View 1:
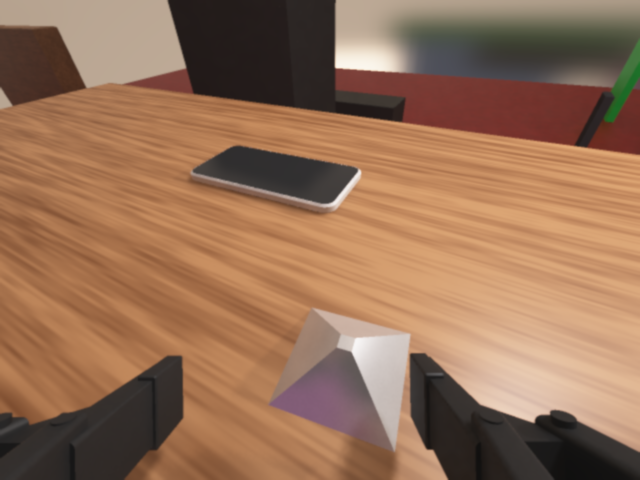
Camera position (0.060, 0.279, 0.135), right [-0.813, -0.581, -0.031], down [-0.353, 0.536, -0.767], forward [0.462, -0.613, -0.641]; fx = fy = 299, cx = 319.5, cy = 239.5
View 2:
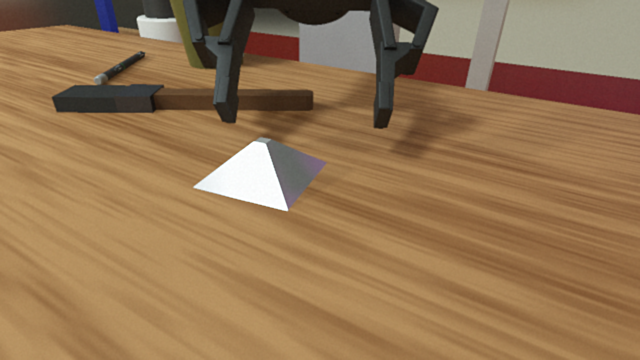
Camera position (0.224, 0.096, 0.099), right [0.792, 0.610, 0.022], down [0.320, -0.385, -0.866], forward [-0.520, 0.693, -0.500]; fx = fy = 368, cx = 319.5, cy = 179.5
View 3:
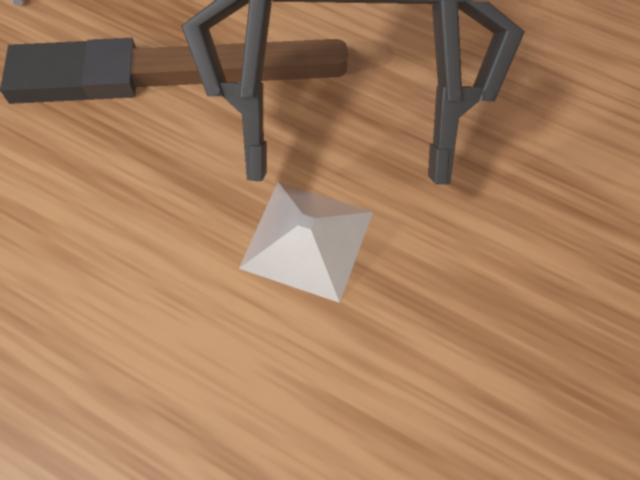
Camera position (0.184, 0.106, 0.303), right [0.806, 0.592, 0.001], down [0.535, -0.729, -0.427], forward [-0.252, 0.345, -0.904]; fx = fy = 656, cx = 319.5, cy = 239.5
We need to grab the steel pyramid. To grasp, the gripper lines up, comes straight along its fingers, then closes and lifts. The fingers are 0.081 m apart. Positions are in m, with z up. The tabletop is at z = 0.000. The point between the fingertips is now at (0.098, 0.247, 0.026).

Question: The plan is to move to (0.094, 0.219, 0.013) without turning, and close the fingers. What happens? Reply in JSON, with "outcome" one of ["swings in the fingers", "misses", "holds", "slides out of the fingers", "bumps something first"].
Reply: {"outcome": "slides out of the fingers"}
